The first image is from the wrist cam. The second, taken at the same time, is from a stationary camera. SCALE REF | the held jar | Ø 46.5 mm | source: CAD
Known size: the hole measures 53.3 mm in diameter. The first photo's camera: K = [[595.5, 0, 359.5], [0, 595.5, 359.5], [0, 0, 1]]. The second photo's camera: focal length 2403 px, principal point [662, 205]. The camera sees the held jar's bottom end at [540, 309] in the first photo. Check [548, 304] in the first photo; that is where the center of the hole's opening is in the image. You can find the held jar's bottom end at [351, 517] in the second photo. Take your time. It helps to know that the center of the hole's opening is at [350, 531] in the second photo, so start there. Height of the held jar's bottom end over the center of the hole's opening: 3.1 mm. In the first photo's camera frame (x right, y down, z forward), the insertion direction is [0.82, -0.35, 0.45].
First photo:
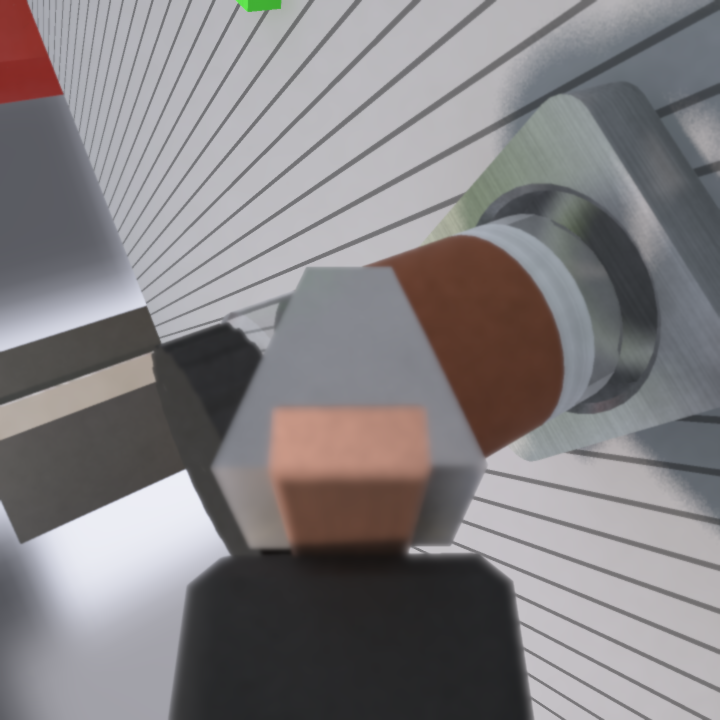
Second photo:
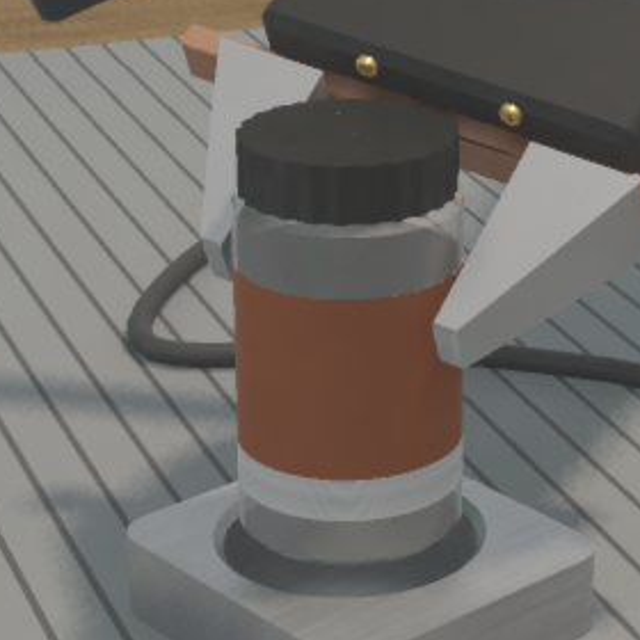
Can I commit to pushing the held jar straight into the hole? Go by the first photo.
Yes. It's lined up and straight, so slide it straight in.
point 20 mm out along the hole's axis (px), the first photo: [487, 331]
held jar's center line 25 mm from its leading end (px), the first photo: [462, 345]
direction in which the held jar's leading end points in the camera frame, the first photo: [0.82, -0.35, 0.45]
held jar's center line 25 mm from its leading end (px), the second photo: [350, 409]
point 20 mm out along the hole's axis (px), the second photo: [349, 445]
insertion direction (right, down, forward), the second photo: [-0.03, 0.94, 0.34]
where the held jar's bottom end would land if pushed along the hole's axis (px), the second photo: [351, 530]
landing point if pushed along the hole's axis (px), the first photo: [549, 305]
